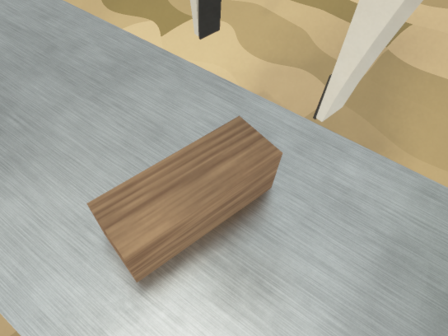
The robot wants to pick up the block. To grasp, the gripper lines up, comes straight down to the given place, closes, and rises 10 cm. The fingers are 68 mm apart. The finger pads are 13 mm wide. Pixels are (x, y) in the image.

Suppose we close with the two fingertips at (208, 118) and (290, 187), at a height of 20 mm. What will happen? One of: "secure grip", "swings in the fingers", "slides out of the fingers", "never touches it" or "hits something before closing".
secure grip
